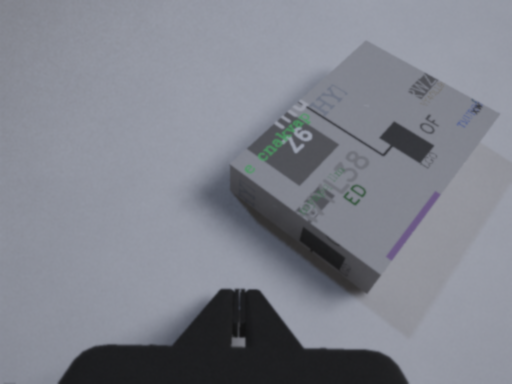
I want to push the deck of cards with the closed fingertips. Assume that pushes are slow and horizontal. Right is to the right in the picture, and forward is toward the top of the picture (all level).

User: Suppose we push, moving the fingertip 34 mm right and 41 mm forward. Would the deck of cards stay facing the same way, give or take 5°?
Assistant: Yes

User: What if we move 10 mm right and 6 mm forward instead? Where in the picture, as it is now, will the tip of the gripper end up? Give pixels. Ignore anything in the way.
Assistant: [267, 279]
